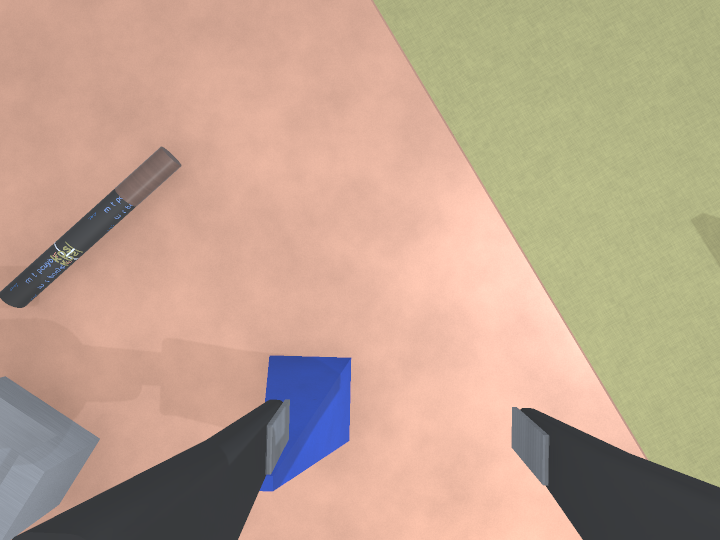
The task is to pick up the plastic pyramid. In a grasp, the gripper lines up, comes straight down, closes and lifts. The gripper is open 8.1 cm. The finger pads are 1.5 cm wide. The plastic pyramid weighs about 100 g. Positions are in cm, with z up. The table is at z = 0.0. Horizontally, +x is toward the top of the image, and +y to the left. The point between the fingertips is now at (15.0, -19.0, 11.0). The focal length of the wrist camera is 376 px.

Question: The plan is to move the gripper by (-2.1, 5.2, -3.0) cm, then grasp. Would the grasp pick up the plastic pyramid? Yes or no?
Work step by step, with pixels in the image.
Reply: Open fingertips: (189, 441) and (368, 447)
Their height above the table: 8.0 cm
Way in: clear.
The fingers overlap it by 2.4 cm from their tips.
Width at the pads: 1.6 cm
Once gripped, the pads press on it about 15° from head-on.
Weight: about 100 g
Center of mass: (301, 413), 0.3 cm horizontally from the middle of where it's gripped
The pads can hold that.
Answer: Yes
